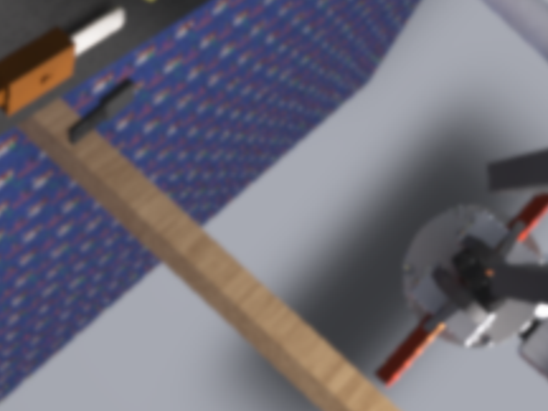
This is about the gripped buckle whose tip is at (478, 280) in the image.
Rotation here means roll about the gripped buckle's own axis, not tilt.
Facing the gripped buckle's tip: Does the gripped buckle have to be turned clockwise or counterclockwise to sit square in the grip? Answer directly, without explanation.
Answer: Counterclockwise
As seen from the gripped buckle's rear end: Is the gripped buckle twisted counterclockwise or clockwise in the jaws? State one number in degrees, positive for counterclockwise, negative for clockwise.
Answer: 15
